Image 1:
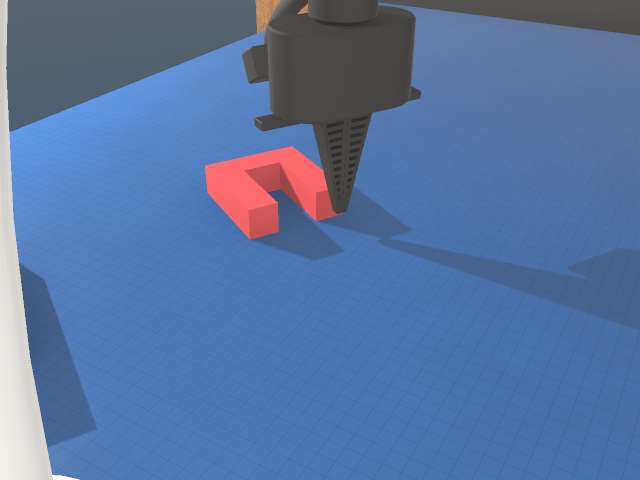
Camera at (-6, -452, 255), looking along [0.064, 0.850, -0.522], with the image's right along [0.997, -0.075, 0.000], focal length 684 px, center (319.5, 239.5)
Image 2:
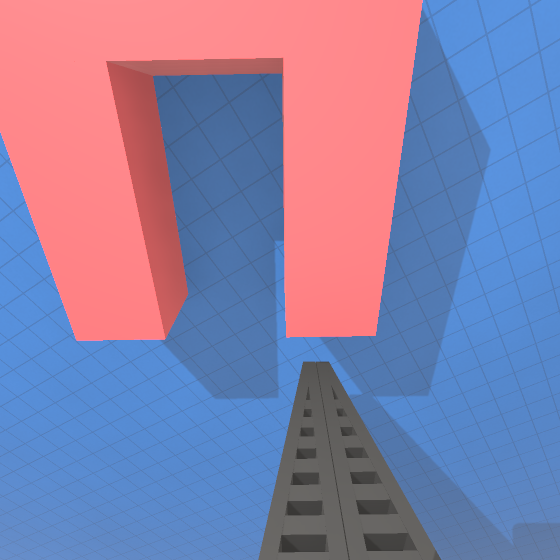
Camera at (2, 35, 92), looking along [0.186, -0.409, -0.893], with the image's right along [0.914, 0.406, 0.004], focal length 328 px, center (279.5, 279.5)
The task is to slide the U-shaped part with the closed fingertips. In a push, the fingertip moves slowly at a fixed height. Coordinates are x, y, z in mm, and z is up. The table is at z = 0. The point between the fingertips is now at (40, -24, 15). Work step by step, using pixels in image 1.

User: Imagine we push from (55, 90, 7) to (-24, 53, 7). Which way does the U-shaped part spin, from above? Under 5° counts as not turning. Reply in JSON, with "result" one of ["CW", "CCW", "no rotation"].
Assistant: Center of mass: (269, 186)
Path: (342, 155) to (251, 177)
Looking along the push, its line passes 32 mm right of the center of mass.
Pushing on the right turns it counterclockwise.
Answer: {"result": "CCW"}
